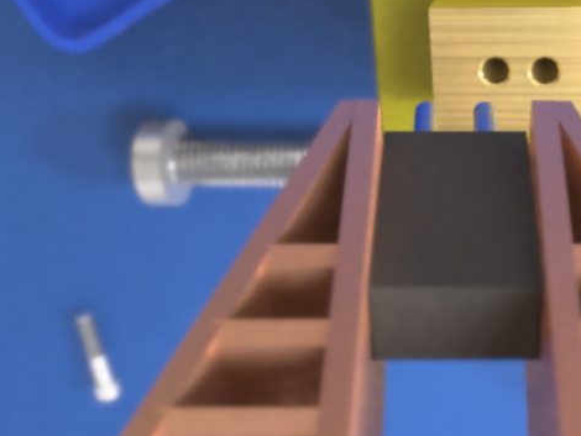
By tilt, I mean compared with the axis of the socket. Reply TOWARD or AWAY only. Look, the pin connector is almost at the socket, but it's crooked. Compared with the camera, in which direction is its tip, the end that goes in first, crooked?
TOWARD

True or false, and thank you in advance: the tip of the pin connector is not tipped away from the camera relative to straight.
True

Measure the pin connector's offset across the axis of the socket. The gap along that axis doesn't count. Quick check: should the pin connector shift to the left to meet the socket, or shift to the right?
It should shift to the right.

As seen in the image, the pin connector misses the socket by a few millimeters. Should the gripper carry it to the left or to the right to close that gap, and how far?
To the right, 4.2 mm

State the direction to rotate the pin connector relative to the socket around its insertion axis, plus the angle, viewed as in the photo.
counterclockwise, 3°

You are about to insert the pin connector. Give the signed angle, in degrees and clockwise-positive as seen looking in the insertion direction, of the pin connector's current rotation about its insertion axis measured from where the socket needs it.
+3°

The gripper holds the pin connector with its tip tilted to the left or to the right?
The tip is tilted to the left.

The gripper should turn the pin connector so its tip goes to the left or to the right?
So the tip goes to the right.
